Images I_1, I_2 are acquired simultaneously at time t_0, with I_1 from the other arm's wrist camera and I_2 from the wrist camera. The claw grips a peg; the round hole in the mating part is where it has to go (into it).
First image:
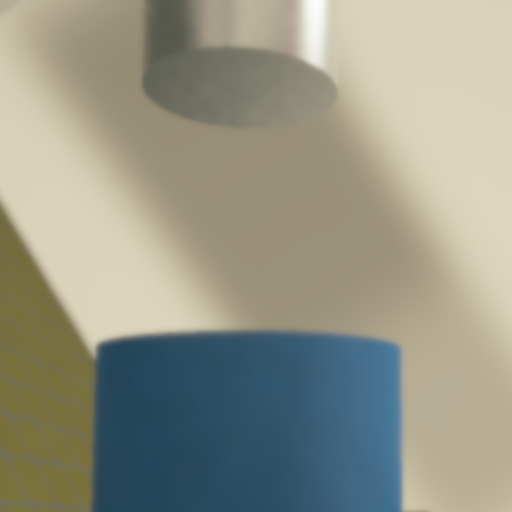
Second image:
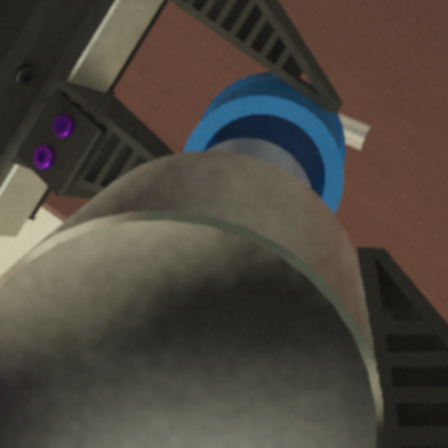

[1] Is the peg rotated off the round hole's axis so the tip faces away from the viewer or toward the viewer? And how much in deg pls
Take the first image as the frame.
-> 0 degrees
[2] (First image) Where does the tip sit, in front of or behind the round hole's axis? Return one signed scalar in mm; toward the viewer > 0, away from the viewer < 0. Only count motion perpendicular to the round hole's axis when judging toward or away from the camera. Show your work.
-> The first image: tip at (241, 92), round hole at (252, 349)
The second image: tip at (246, 203), round hole at (261, 177)
Let g be the gap along the axis, d the offset away from the first image's camera, and s the offset to the right in the first image
s ≈ -1.2 mm
In the first image it looks 24.6 mm out along the axis: 0.99 g - 0.11 d = 24.6
In the second image it looks -0.8 mm across the axis (right is positive): 0.99 d - 0.13 s = -0.8
Solving: g = 24.7 mm, d = -1.0 mm
Answer: 1.0
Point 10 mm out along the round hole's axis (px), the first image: (253, 245)
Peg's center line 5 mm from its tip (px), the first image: (241, 41)
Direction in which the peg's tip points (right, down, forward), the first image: [0.01, 1.00, -0.09]
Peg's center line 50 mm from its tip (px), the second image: (187, 361)
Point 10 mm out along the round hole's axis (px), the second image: (257, 190)
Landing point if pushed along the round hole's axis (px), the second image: (259, 168)
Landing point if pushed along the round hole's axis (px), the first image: (239, 348)
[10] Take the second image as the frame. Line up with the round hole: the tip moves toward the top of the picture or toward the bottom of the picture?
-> Down
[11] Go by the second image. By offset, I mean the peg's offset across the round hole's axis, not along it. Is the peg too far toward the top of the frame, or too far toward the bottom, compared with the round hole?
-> Too far toward the top
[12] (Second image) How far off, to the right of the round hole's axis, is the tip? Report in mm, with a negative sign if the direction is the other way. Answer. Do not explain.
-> -0.4
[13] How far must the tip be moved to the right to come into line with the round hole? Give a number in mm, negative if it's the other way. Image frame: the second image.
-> 0.4
